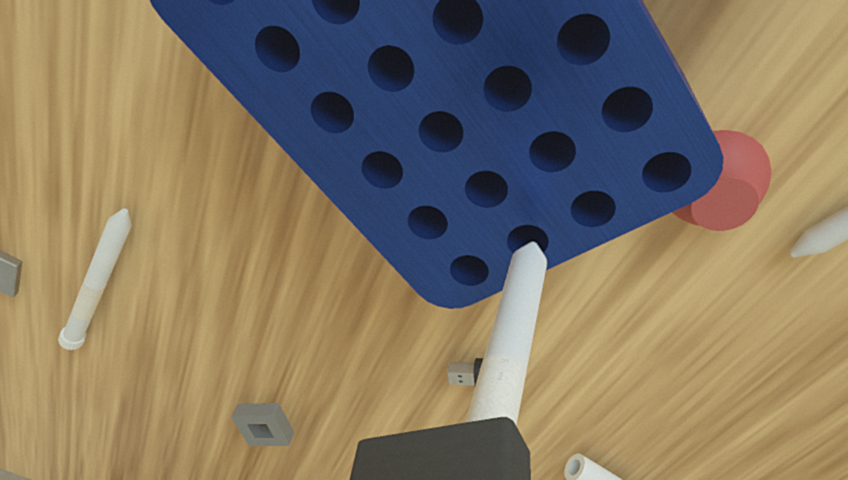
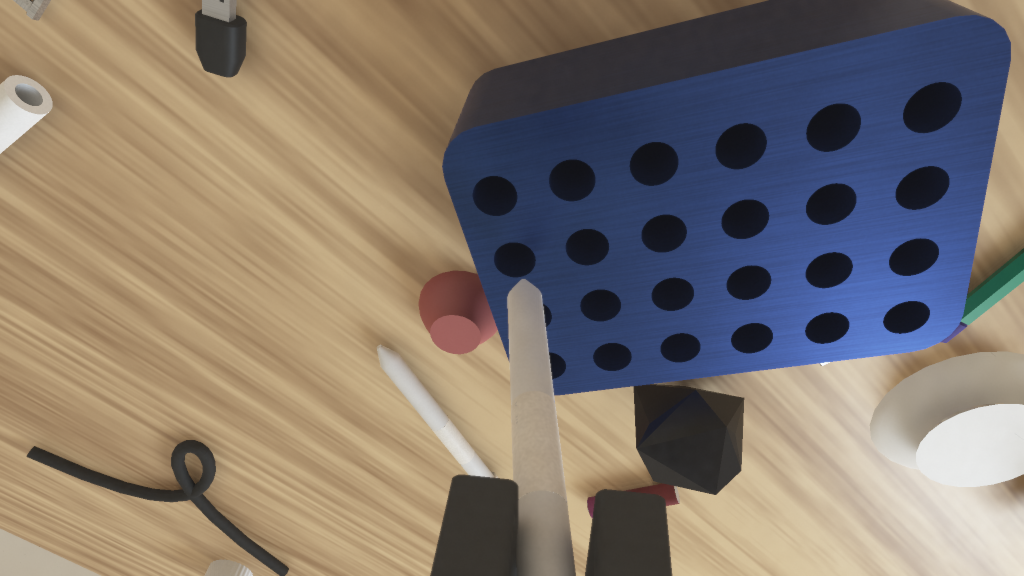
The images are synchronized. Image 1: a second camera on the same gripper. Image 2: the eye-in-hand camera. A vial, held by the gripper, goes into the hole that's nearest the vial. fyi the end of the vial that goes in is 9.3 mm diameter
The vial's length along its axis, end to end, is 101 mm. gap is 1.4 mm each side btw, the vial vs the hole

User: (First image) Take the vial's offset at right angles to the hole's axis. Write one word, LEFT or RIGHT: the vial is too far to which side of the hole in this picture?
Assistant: RIGHT
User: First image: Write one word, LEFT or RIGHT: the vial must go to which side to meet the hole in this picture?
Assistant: LEFT
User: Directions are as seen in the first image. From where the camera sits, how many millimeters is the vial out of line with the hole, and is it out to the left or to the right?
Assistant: 1.5 mm, to the right
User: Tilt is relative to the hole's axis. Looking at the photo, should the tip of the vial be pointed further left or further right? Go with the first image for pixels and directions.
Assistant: It should be pointed further left.
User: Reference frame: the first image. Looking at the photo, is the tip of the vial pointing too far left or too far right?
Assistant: It's pointing too far right.
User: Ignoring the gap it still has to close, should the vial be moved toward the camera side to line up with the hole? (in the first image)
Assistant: No
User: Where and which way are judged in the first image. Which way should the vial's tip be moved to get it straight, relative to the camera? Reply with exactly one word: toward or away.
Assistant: toward
